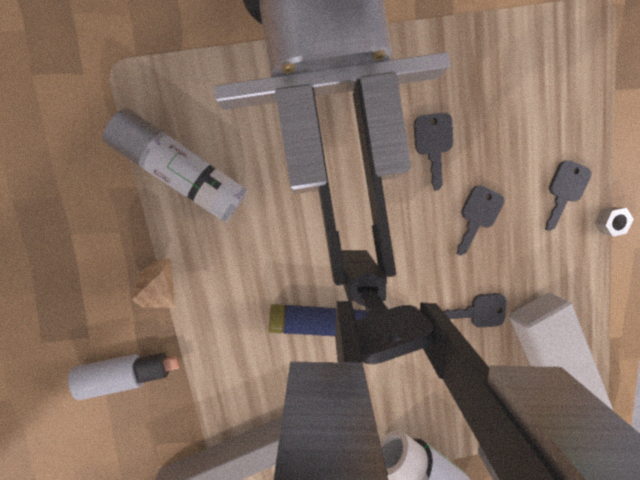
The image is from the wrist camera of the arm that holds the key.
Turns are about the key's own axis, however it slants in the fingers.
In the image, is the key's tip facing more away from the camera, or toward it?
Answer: away

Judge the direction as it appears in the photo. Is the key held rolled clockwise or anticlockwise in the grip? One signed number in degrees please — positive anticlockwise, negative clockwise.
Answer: 19
